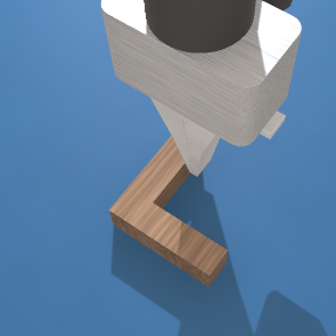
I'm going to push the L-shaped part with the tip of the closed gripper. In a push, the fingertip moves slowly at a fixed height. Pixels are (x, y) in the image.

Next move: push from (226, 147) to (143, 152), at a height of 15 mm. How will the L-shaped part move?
It slides, and turns counterclockwise by about 40° (seen from above).
